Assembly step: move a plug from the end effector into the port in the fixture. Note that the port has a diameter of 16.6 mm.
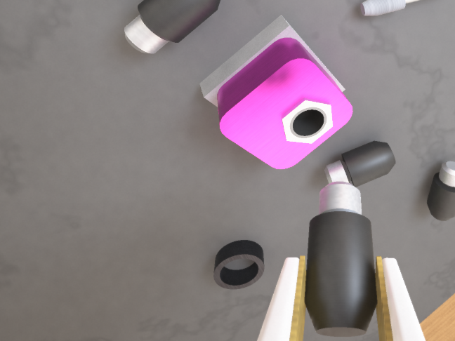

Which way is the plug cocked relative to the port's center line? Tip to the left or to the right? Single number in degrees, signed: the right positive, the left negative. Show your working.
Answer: Tip at [339, 188]
30 mm back along its center line: [340, 276]
If it were straight, that would be at [375, 262]
The difference has a component of 37.8 px to the left
At about 3.2 px/mm, that's 37.8 / 3.2 = 11.8 mm
Its rear end leans asin(11.8 / 30) = 23° that way, so its tip points to the right
Final answer: 23

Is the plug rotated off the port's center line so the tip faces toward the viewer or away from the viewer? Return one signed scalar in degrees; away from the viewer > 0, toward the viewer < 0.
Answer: -4
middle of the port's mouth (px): [308, 123]
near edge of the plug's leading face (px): [336, 181]
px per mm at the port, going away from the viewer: 1.5
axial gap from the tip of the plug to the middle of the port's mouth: 42.4 mm
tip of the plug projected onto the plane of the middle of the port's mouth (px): [308, 122]
